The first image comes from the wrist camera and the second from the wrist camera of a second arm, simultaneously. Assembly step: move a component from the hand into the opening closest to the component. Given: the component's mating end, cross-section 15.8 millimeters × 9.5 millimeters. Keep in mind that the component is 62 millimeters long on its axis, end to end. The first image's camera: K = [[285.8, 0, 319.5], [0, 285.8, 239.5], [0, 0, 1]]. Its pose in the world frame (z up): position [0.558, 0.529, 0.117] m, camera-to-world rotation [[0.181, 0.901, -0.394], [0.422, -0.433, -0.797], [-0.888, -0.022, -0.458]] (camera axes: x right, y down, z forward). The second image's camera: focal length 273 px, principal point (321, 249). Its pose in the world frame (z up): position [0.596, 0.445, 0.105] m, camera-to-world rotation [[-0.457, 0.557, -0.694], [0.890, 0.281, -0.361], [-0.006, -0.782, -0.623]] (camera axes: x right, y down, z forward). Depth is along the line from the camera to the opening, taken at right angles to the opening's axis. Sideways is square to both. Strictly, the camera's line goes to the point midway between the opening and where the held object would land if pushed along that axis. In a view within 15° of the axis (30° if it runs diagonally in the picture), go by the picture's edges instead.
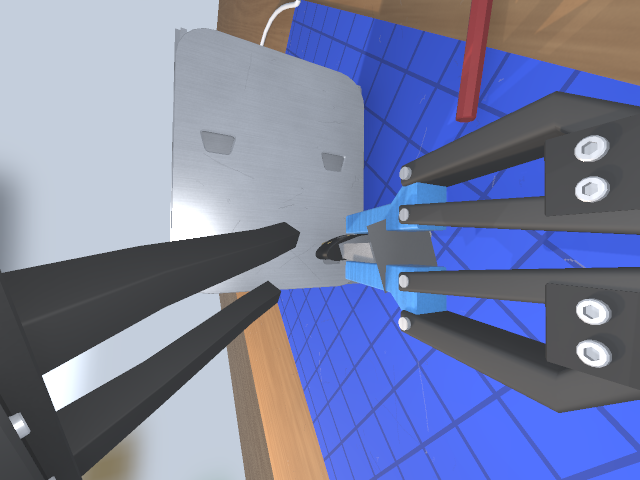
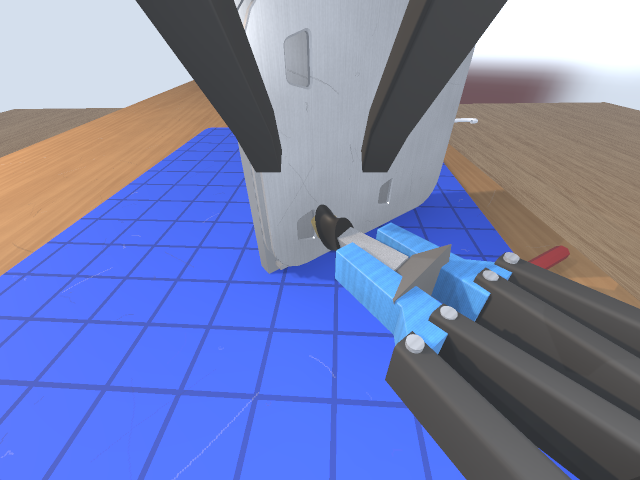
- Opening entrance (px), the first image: (332, 254)
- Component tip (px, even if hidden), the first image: (331, 246)
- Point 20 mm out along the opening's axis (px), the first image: (350, 256)
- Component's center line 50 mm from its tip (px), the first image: (385, 247)
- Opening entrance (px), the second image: (306, 227)
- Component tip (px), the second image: (318, 222)
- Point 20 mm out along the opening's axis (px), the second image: (332, 246)
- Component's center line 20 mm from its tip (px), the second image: (345, 241)
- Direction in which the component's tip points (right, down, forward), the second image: [-0.62, -0.49, 0.62]
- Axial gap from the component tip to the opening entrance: 2.8 mm
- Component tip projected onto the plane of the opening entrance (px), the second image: (314, 220)
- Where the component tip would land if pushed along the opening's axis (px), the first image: (329, 246)
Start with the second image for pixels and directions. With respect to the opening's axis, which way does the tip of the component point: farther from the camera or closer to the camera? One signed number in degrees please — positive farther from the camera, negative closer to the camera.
0.0
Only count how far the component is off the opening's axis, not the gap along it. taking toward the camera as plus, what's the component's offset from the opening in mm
-1.7 mm
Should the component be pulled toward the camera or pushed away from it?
pulled
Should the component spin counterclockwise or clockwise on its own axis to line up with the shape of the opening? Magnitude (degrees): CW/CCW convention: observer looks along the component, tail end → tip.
Clockwise, 19.3°
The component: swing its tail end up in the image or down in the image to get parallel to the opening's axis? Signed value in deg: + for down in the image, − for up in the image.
0.0
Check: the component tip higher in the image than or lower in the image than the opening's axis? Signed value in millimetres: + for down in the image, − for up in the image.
-5.4
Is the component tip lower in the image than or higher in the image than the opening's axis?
Higher
